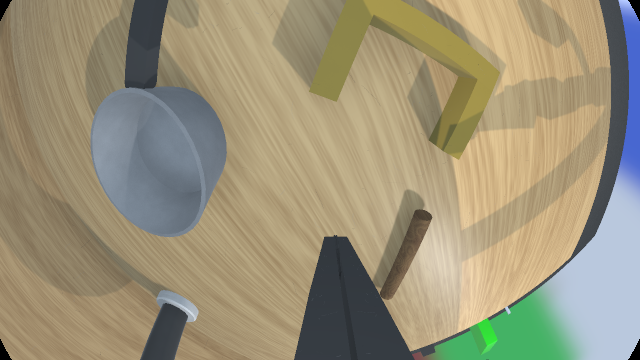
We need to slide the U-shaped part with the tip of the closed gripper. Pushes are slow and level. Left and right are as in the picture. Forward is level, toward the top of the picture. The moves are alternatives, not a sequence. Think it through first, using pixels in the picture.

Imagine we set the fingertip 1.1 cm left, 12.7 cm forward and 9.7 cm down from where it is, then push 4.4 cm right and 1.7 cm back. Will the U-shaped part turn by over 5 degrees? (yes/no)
Center of mass: (418, 60)
Path: (313, 16) to (370, 38)
Looking along the push, its line passes 0.1 cm right of the center of mass.
That leaves almost no lever to turn it.
Answer: no

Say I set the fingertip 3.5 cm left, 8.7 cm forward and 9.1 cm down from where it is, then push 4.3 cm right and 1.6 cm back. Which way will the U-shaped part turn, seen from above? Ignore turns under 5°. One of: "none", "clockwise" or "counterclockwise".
Center of mass: (418, 60)
Path: (281, 66) to (338, 86)
Looking along the push, its line passes 4.7 cm right of the center of mass.
Pushing on the right turns it counterclockwise.
Answer: counterclockwise

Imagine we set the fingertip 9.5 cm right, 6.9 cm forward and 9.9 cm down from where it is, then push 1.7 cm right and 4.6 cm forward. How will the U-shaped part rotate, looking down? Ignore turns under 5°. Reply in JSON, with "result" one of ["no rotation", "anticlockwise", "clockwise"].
Center of mass: (418, 60)
Path: (436, 95) to (456, 49)
Looking along the push, its line passes 3.2 cm right of the center of mass.
Pushing on the right turns it counterclockwise.
Answer: {"result": "anticlockwise"}

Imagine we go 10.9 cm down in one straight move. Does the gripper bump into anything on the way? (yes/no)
Path of the gripper's tip: (334, 247) to (326, 162)
Height above the table: 10.4 cm to -0.5 cm
After 10.4 cm, a finger hits the table at (326, 155).
Answer: yes
